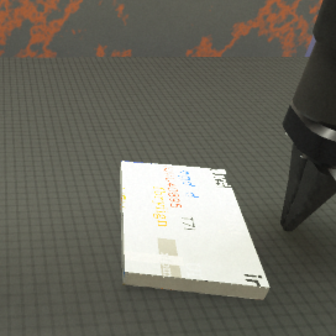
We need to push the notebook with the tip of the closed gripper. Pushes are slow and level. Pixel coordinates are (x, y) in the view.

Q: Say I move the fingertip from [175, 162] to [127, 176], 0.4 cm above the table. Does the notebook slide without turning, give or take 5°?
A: No
